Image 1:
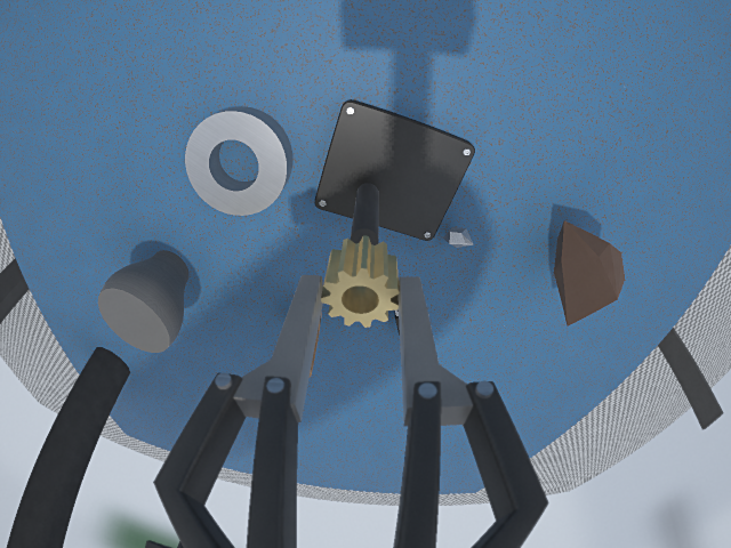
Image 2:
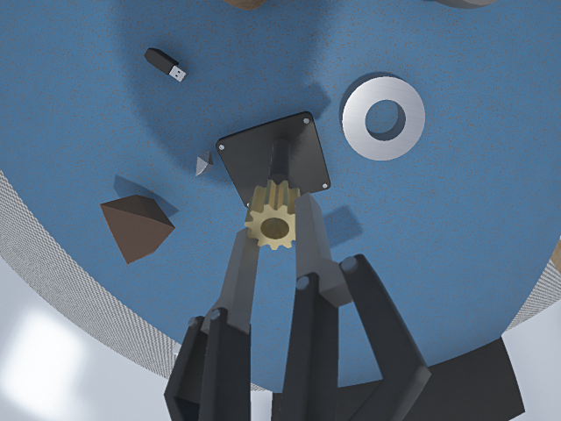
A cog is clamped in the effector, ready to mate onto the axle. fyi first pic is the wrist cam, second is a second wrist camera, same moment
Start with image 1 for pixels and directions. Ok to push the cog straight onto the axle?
Yes. It's lined up and straight, so guide it straight on.
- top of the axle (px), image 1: (364, 241)
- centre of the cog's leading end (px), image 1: (362, 265)
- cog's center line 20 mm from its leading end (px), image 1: (360, 298)
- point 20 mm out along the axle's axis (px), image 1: (362, 266)
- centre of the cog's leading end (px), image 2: (276, 202)
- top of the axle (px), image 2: (278, 183)
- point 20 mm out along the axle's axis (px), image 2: (276, 202)
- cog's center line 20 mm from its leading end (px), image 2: (274, 227)
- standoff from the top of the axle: 19.4 mm
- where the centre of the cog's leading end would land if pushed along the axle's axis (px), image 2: (278, 183)
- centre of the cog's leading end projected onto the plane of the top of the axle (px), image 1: (364, 240)

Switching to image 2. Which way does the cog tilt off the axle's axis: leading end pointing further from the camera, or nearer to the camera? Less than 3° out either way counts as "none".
none
